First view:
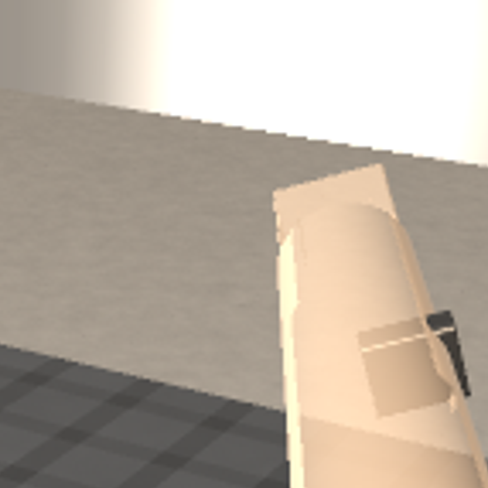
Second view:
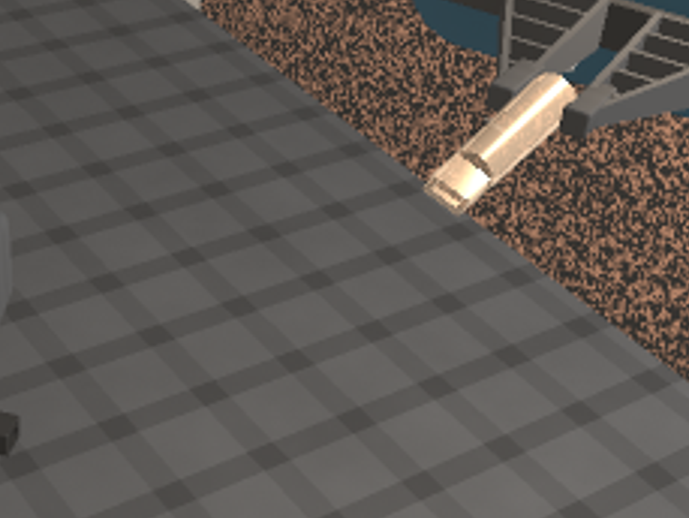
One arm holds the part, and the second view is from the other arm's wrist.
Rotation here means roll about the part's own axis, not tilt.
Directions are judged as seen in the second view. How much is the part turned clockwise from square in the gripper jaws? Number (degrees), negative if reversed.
19
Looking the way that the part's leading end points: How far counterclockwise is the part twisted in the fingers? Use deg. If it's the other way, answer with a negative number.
19
